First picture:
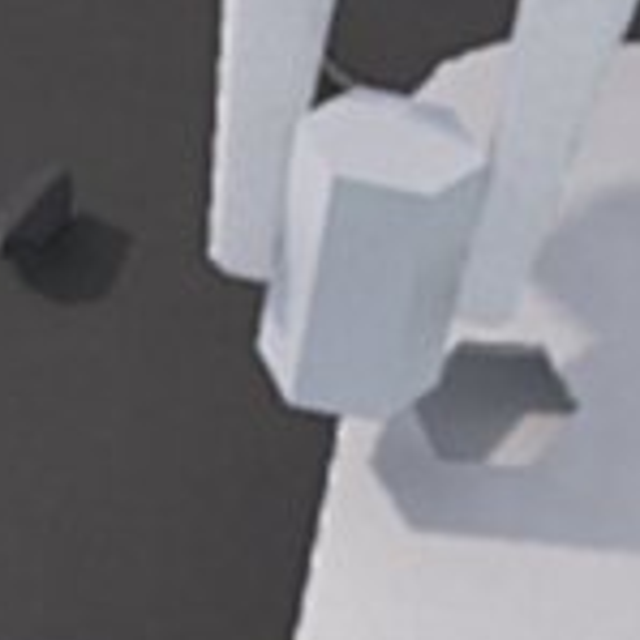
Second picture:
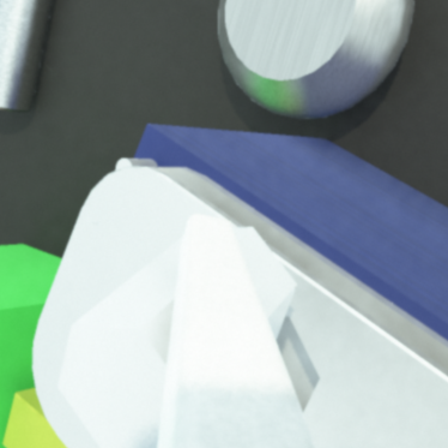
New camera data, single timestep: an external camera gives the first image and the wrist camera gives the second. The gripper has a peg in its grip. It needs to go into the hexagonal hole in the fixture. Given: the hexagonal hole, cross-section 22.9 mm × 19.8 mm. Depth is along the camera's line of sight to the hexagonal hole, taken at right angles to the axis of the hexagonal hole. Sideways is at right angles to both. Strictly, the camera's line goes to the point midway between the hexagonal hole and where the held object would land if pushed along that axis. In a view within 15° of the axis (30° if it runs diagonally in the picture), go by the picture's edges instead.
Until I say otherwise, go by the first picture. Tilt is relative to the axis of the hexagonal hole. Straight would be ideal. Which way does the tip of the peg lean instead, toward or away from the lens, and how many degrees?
Toward the lens, 13°
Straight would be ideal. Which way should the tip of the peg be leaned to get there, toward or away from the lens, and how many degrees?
Away from the lens, 13°
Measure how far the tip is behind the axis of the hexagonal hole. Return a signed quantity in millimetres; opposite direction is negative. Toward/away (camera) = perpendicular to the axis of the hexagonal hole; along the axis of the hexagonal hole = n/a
-0.3
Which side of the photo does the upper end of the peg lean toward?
The right.
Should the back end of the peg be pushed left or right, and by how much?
Left, 17°
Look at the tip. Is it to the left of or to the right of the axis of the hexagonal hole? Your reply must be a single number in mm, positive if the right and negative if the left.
-17.4
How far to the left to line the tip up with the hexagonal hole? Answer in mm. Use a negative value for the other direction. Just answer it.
-17.4
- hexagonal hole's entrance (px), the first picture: [493, 401]
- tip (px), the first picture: [348, 365]
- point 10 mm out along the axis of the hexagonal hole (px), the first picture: [487, 356]
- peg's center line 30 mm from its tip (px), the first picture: [387, 171]
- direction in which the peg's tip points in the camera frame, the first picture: [-0.25, 0.80, 0.54]
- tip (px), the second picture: [234, 282]
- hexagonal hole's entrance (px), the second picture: [264, 369]
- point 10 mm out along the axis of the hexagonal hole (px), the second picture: [231, 379]
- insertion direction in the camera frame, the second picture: [0.68, 0.08, 0.73]
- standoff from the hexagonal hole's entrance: 13.7 mm
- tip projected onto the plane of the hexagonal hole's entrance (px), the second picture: [279, 275]
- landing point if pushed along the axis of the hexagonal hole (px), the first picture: [361, 426]
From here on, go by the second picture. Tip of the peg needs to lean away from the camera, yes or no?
No
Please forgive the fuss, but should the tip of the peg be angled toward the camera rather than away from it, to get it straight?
Yes
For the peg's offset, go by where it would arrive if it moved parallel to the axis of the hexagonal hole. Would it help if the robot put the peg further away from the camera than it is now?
Yes
